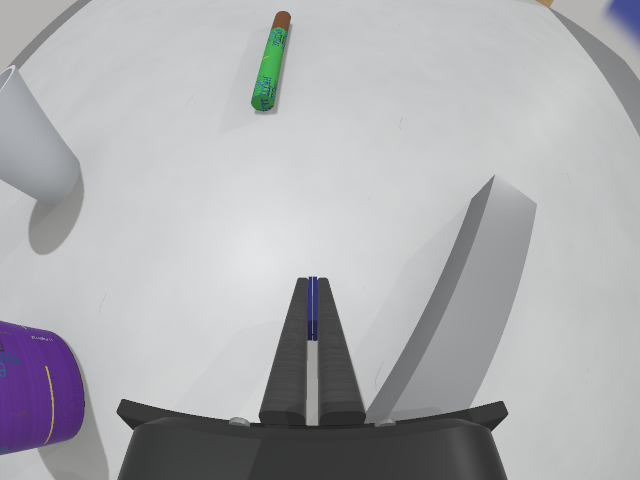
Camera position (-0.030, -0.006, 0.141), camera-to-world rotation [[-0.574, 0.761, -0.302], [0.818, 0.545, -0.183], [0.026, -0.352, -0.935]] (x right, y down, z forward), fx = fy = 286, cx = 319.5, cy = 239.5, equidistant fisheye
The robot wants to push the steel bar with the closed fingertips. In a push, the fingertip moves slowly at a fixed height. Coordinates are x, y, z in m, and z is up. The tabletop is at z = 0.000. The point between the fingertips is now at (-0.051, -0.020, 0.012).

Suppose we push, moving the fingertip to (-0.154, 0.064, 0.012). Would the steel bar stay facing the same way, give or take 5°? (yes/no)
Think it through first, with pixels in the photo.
The push goes from (312, 287) to (522, 220).
In the photo, it goes mostly right.
The center of mass is at (460, 323).
The push's line passes above the center of mass.
Pushing right, above the center of mass, turns it clockwise.
Answer: no
